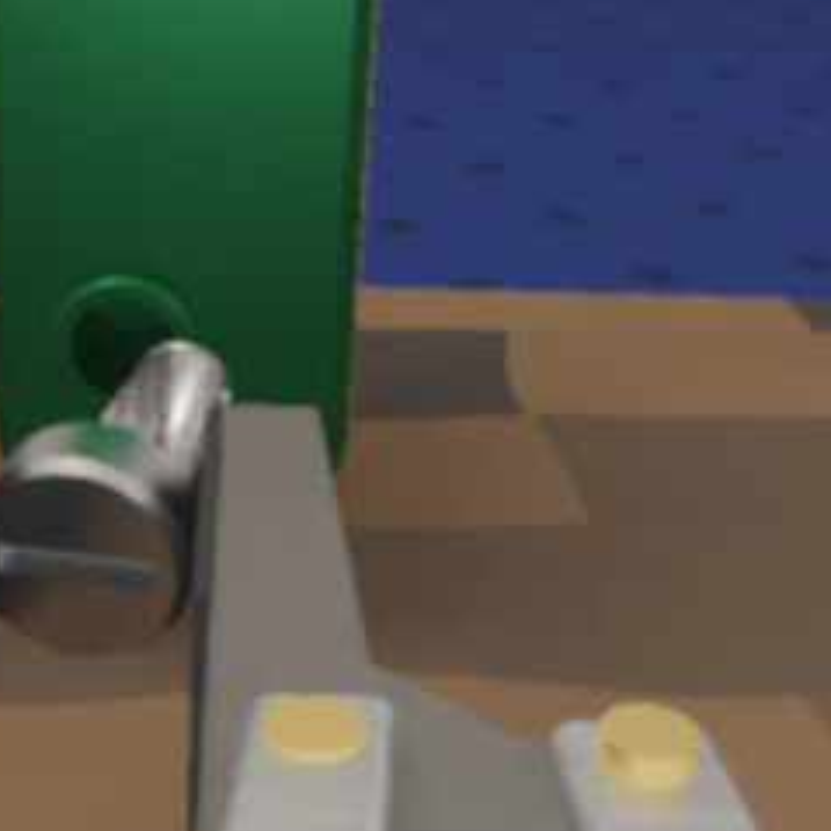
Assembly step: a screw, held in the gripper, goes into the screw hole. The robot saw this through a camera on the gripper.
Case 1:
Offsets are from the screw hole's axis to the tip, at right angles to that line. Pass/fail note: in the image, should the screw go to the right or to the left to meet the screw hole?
To the left

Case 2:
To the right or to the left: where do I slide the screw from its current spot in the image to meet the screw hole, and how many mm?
To the left, 5.3 mm

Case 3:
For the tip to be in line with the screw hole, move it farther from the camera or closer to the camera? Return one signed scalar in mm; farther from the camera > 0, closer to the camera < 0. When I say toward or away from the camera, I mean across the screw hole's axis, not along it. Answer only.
1.8
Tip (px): (183, 386)
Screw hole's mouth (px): (124, 350)
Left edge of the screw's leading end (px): (137, 375)
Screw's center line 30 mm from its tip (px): (77, 562)
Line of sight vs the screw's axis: 27°
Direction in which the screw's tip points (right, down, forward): [0.12, -0.47, 0.88]
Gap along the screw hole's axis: 10.0 mm
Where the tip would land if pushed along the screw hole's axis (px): (188, 341)
